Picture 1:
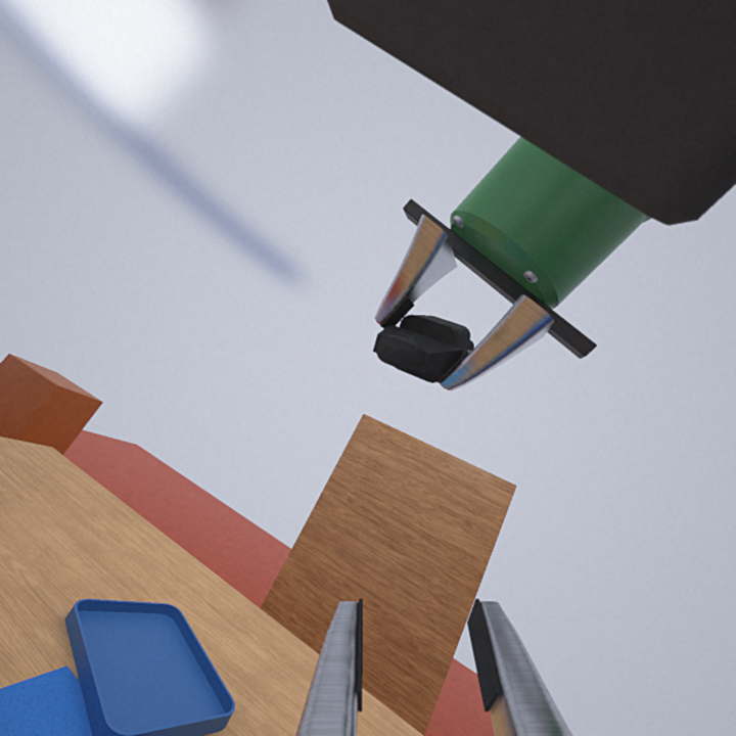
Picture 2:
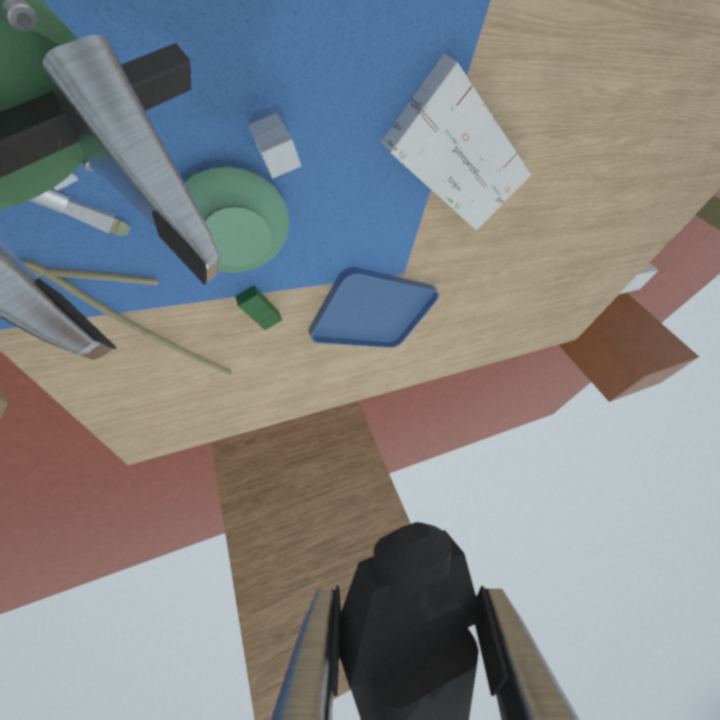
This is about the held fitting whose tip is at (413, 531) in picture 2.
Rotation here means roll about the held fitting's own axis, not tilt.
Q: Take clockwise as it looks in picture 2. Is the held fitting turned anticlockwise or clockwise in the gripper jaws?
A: Anticlockwise
